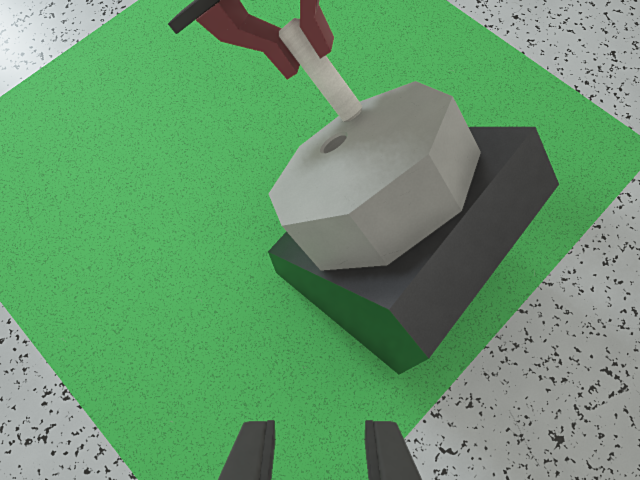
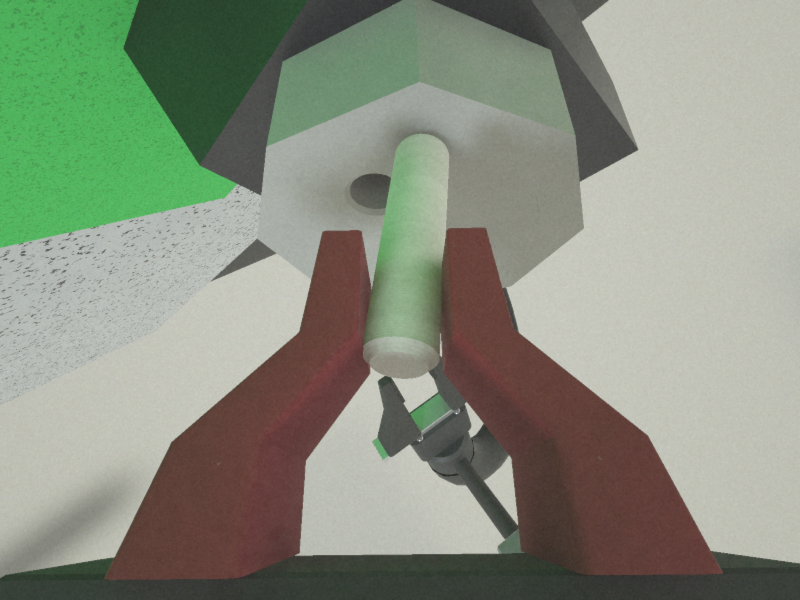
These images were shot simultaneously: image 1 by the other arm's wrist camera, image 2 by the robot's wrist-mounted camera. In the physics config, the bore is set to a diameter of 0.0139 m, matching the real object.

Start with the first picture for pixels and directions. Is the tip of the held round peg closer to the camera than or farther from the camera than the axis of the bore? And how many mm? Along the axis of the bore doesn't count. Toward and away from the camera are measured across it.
Farther, 10.6 mm
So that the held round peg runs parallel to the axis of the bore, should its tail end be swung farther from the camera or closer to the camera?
Closer
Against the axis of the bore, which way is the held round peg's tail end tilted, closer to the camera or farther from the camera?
Farther
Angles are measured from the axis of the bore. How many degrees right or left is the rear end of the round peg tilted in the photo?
3° left.
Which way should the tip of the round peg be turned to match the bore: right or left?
Left
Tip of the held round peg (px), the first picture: (354, 115)
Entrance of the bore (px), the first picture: (333, 142)
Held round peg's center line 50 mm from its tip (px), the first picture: (293, 33)
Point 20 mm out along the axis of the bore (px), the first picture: (311, 110)
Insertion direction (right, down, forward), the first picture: [0.55, 0.66, 0.51]
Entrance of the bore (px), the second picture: (375, 196)
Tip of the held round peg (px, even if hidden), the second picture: (422, 154)
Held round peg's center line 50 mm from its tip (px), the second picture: (401, 339)
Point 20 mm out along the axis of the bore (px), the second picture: (374, 259)
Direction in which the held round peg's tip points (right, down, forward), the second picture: [0.10, -0.81, 0.58]
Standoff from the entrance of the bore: 1.0 mm
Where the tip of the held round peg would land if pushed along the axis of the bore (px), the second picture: (422, 151)
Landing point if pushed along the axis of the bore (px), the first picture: (355, 117)
